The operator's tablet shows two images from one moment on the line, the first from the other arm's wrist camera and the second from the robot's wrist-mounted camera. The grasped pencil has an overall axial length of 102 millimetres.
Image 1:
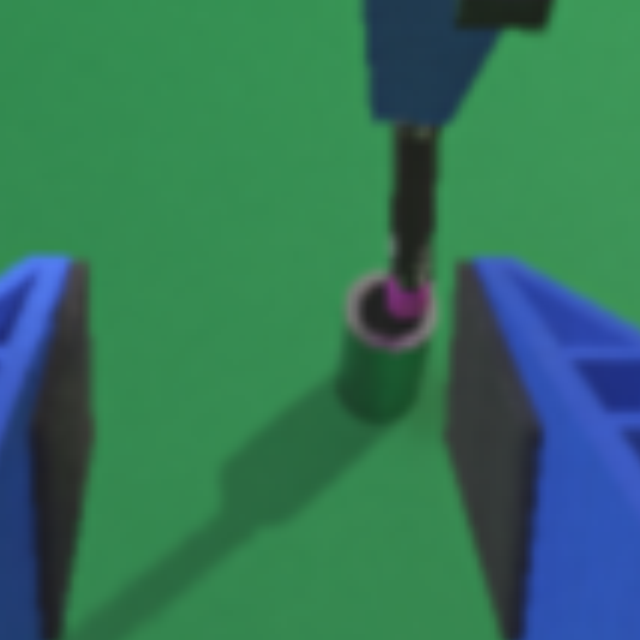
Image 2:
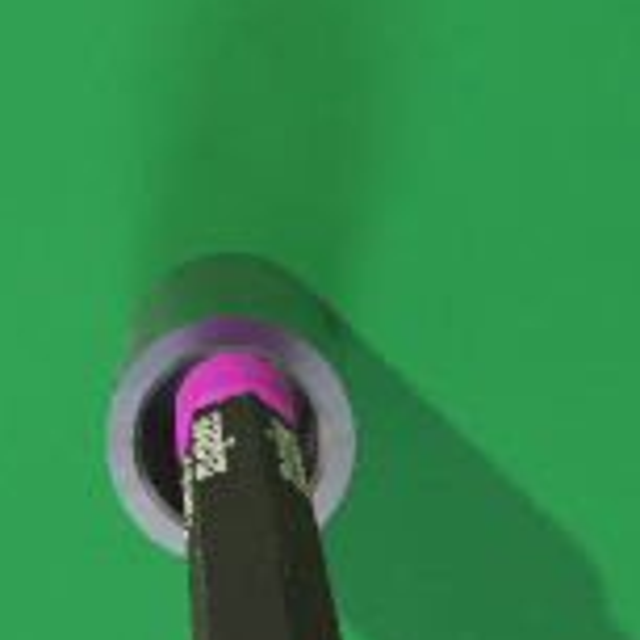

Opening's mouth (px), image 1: [391, 309]
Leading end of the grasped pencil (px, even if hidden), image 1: [409, 302]
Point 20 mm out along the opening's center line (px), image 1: [400, 256]
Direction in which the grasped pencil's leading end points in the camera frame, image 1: [0.09, 0.46, 0.88]
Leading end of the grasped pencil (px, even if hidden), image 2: [232, 407]
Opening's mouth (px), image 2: [230, 444]
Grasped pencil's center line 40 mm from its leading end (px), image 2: [259, 601]
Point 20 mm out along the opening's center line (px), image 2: [230, 507]
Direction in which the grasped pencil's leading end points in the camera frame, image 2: [-0.04, -0.49, 0.87]
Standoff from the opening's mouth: 3 mm
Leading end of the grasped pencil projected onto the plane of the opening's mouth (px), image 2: [232, 398]
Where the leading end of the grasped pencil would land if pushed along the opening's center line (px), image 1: [408, 310]
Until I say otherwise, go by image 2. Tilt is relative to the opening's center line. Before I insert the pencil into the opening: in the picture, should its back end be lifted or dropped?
Lifted
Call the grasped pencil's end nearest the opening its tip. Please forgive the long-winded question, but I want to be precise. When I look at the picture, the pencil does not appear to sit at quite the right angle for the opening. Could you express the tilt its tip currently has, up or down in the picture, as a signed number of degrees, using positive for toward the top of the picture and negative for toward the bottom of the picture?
+5.0°
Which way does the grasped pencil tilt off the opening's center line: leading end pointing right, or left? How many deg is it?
Left, 2.2 degrees
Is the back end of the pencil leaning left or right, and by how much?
Right, 2.2°
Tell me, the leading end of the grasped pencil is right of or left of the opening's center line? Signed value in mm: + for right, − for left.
0
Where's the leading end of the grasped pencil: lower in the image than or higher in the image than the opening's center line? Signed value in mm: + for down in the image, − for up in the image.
-4
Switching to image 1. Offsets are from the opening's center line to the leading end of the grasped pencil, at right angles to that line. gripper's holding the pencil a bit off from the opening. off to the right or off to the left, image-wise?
to the right
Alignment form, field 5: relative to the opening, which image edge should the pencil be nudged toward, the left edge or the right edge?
Left edge
